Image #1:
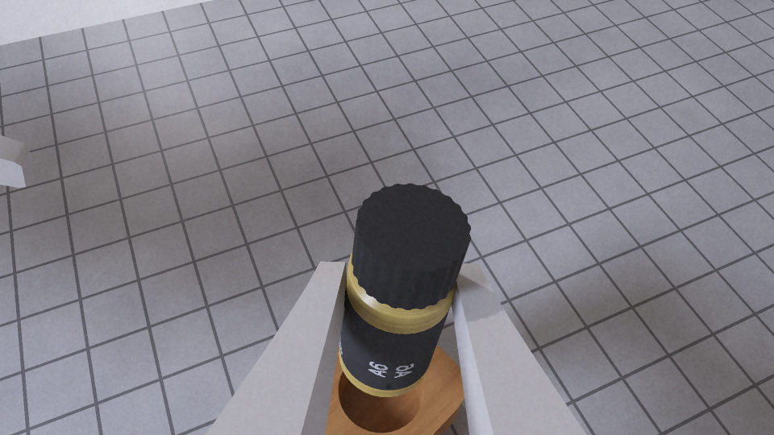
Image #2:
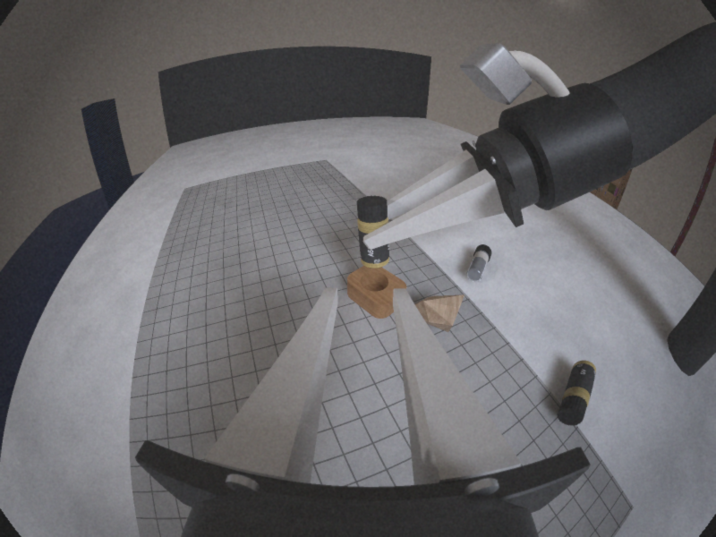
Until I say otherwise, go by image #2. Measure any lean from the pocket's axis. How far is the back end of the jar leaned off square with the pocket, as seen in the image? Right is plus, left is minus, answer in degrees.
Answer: -6°

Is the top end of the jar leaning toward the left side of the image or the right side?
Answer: Left side

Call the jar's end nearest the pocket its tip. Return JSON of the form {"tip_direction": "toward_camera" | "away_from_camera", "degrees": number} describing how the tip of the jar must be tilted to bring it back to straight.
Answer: {"tip_direction": "away_from_camera", "degrees": 4}

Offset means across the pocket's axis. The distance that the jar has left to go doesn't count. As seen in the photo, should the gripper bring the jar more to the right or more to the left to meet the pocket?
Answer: It should bring it more to the right.
